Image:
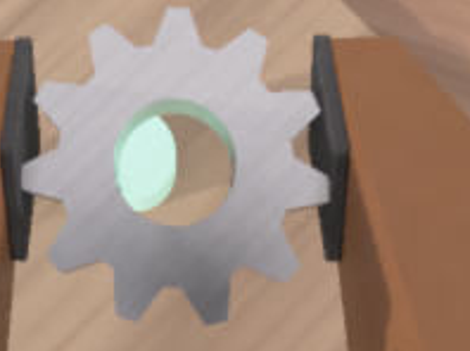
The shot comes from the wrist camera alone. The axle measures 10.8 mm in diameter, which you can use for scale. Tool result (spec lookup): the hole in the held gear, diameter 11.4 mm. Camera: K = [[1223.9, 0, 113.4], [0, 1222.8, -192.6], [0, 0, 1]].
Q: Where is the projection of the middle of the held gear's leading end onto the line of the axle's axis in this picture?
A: [122, 133]

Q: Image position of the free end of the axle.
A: [129, 153]

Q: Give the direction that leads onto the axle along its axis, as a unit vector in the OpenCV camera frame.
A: [0.05, 0.36, 0.93]

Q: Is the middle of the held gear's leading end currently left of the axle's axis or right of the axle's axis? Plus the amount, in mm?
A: 5.3 mm right

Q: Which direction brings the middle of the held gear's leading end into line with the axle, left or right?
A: Left

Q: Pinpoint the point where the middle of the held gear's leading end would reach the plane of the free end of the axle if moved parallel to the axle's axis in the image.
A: [175, 185]

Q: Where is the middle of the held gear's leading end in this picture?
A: [174, 170]

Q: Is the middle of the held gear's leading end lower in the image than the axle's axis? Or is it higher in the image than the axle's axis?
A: Lower

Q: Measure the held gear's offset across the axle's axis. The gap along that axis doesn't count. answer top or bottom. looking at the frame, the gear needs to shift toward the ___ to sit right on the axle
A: top

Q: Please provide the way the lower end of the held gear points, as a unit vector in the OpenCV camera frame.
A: [0.05, 0.36, 0.93]

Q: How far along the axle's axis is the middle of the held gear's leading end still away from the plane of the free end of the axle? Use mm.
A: Unclear from nearly end-on: roughly 12 to 28 mm. A side view would settle it.
